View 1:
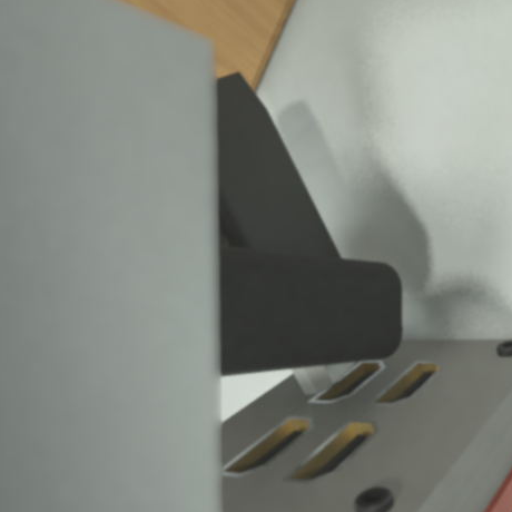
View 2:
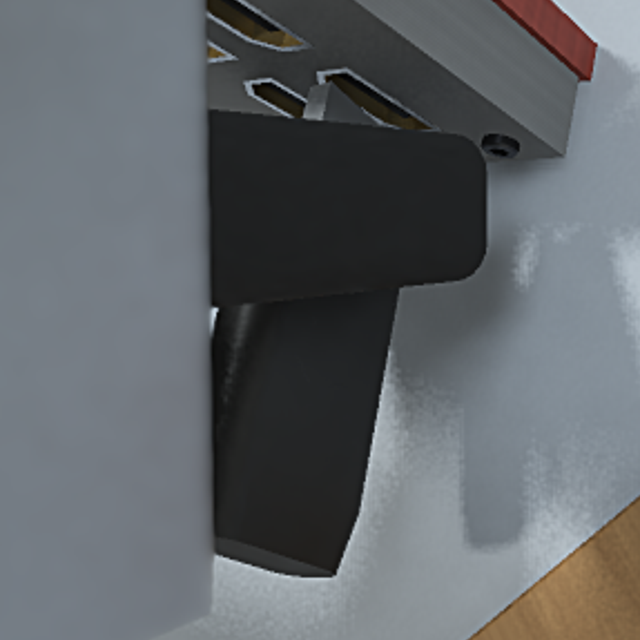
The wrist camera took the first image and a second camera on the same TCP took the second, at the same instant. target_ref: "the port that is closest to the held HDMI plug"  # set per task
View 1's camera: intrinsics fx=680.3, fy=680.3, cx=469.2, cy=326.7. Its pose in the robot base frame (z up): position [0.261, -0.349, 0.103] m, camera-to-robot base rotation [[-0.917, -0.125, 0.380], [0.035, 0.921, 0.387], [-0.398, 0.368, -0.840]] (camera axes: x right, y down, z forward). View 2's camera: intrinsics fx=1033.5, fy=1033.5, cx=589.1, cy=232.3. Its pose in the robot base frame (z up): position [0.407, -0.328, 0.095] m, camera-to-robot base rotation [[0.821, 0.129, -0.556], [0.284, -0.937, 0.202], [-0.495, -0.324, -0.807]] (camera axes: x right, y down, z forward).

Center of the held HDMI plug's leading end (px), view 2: (355, 120)
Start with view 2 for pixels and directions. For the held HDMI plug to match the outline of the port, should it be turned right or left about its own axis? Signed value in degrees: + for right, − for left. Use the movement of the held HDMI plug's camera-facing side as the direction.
-3
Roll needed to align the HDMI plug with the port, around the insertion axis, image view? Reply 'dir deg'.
ccw 3
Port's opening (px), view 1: (352, 380)
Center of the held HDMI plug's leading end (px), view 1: (341, 369)
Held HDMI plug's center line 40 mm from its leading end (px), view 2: (274, 482)
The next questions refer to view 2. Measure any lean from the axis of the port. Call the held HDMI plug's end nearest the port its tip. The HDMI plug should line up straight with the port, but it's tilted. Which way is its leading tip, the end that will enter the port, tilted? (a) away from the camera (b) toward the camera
a
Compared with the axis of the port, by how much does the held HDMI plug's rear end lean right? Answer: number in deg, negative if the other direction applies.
1
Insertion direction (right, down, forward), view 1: [0.17, 0.93, 0.33]
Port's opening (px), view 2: (374, 103)
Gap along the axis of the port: 3.0 mm
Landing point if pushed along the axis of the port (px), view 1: (345, 386)
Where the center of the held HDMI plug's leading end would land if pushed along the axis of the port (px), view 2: (361, 95)
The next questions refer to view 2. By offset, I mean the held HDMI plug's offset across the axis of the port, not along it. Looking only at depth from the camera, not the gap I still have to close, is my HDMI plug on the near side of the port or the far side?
It's on the near side.
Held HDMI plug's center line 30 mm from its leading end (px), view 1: (250, 200)
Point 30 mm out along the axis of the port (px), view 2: (311, 366)
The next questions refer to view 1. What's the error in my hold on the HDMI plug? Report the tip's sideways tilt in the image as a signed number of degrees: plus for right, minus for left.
13°
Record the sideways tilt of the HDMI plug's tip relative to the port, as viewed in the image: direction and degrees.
Right, 13°
